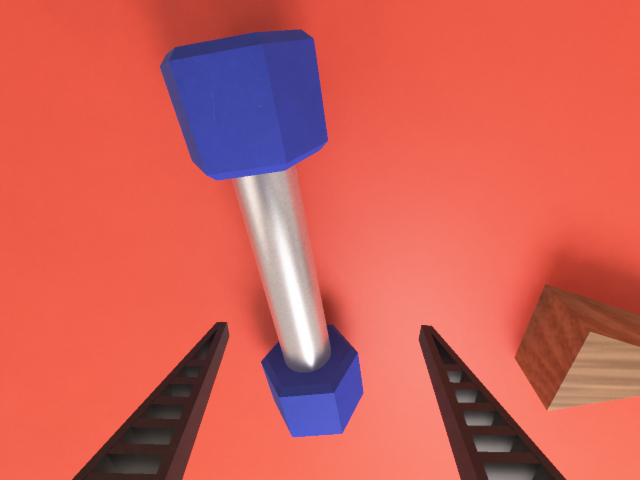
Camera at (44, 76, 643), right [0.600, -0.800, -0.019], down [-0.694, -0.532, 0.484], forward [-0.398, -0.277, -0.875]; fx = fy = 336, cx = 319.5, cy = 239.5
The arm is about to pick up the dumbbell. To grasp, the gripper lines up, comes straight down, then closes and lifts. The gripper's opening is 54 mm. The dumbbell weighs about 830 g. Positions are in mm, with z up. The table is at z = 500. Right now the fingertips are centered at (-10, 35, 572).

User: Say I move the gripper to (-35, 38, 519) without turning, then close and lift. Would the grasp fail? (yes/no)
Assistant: no

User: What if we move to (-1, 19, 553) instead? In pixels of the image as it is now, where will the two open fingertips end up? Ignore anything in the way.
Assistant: (297, 292) and (458, 295)

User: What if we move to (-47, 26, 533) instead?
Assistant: (227, 321) and (351, 323)
